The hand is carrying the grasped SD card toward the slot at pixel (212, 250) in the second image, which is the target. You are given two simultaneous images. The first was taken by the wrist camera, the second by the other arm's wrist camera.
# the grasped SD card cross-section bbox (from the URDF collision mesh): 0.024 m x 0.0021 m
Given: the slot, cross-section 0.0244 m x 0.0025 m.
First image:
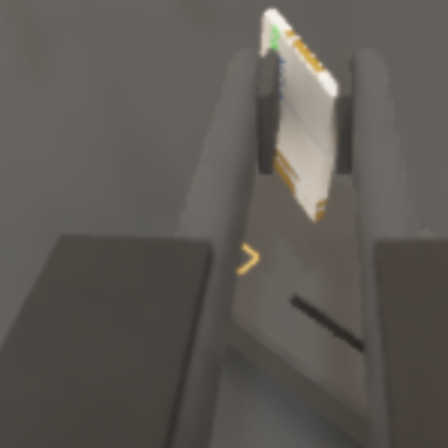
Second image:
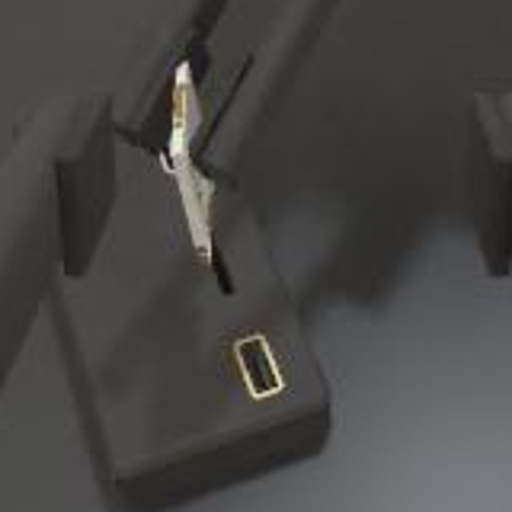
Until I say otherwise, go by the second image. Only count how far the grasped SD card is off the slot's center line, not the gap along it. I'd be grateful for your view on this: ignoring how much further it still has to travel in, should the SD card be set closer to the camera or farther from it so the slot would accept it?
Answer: farther
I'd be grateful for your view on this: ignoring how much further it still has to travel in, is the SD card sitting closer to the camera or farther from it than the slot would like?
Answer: closer
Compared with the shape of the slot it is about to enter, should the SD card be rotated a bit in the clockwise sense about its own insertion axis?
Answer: No
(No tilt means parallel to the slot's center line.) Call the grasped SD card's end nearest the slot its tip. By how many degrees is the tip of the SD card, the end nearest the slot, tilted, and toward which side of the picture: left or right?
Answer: 4° to the right
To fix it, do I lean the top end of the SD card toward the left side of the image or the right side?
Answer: Right side
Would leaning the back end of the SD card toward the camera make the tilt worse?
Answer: No
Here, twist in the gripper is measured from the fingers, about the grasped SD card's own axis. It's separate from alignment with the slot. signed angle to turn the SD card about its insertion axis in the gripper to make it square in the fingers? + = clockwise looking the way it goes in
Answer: +31°
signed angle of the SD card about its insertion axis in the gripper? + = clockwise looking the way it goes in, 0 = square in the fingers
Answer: -31°
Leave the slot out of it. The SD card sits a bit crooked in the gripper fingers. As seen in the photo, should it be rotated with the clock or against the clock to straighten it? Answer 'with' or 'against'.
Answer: with
